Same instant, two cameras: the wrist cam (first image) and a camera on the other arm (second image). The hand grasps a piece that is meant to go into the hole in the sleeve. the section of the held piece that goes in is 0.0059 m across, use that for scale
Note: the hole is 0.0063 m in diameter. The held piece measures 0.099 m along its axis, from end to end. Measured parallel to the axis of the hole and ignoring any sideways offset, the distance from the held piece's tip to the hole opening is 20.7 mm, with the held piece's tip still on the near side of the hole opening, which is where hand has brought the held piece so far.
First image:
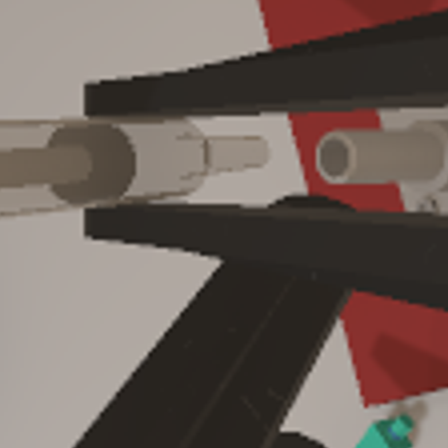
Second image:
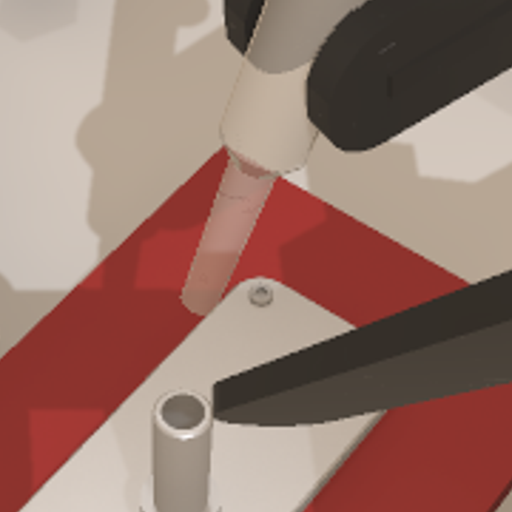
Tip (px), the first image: [255, 151]
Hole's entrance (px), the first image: [334, 157]
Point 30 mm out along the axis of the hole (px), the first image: [197, 160]
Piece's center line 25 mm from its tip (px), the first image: [174, 157]
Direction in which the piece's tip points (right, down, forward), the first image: [0.54, -0.01, 0.84]
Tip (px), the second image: [198, 302]
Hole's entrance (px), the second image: [183, 412]
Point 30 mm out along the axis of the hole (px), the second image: [187, 268]
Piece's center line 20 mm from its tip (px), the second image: [249, 177]
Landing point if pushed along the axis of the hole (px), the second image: [194, 397]
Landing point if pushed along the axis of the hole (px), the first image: [347, 150]
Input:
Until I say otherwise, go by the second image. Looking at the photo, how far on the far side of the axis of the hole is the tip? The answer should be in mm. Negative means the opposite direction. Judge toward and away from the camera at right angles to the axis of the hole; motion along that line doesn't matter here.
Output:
2.6
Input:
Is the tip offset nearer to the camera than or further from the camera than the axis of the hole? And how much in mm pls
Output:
2.6 mm further
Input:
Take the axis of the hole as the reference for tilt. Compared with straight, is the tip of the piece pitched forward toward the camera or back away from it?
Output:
The tip is pitched forward toward the camera.
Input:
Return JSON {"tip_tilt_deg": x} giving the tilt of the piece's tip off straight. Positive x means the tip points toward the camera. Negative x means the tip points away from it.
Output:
{"tip_tilt_deg": 10.2}
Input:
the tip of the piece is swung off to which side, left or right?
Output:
left
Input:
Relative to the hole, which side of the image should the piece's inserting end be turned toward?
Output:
Right
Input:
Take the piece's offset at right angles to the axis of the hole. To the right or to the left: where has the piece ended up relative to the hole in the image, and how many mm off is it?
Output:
To the right, 1.5 mm
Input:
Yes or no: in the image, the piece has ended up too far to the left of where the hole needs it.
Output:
No
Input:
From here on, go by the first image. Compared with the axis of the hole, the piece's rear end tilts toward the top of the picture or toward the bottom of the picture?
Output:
Down
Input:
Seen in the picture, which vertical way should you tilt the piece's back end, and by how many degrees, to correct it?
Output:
Up, 1.5°
